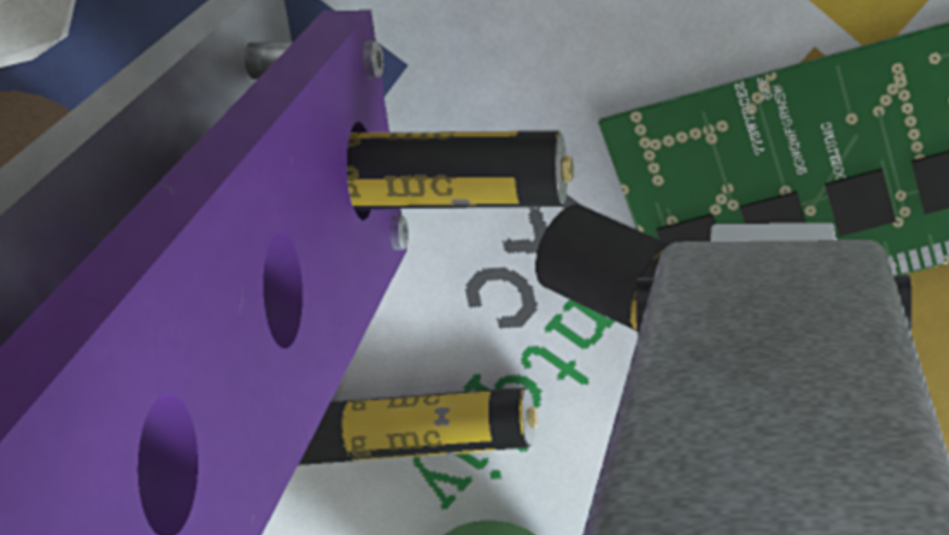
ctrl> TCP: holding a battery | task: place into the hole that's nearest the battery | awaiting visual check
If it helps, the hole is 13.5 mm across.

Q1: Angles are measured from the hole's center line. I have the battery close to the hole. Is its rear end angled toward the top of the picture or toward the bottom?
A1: Bottom
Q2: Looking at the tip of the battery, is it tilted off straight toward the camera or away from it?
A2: Away
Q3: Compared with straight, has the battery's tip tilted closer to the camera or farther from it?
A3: Farther from the camera.
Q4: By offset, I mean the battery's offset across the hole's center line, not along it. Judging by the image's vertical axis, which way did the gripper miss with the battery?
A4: Up
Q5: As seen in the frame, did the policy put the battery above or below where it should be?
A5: Above
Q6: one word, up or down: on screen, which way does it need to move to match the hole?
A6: down
